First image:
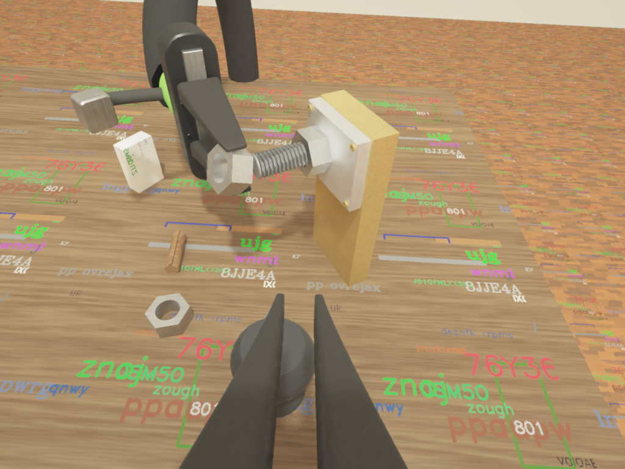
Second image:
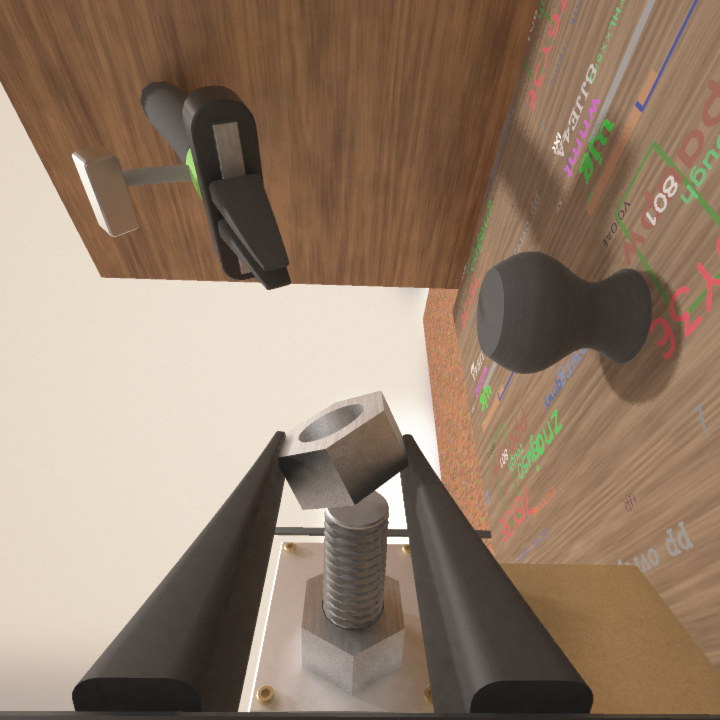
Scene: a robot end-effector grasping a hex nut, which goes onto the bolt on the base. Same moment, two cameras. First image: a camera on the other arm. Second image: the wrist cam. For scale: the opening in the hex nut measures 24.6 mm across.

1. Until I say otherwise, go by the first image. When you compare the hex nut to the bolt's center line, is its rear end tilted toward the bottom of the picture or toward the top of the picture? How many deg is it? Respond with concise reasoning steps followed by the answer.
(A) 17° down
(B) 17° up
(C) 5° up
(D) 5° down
Leading end at [239, 169]
20 mm back along its center line: [219, 168]
If it were straight, that would be at [217, 175]
The difference has a component of 6.9 px toward the top of the picture
At about 1.22 px/mm, that's 6.9 / 1.22 = 5.7 mm
Its rear end leans asin(5.7 / 20) = 17° that way, so its leading end points toward the bottom of the picture
Final answer: B
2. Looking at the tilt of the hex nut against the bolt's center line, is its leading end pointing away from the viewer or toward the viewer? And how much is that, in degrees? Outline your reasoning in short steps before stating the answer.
If it were straight, the hex nut would be seen about 77° from end-on
It's seen about 55° from end-on
Its rear end leans 77 - 55 = 22° toward the viewer, so its leading end points away from the viewer
Final answer: 22° away
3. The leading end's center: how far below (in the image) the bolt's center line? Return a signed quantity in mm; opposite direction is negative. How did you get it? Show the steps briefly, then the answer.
Leading end at [239, 169], bolt at [254, 166]
Gap along the axis ≈ 13.7 mm
Pushed straight on, it lands at [254, 165]
Its miss has a component of 1.1 px toward the top of the picture
Scale that way ≈ 1.16 px/mm
Offset = 1.1 / 1.16 = 0.9 mm
Final answer: -0.9
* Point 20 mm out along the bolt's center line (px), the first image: [233, 172]
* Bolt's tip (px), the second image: [357, 504]
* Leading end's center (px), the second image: [356, 472]
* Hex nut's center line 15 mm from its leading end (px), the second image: [337, 435]
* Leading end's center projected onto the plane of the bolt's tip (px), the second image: [355, 505]
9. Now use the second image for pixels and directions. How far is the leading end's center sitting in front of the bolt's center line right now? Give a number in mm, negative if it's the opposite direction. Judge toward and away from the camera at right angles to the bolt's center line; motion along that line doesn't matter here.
+0.6
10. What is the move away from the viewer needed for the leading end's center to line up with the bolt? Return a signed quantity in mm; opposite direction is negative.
+0.6
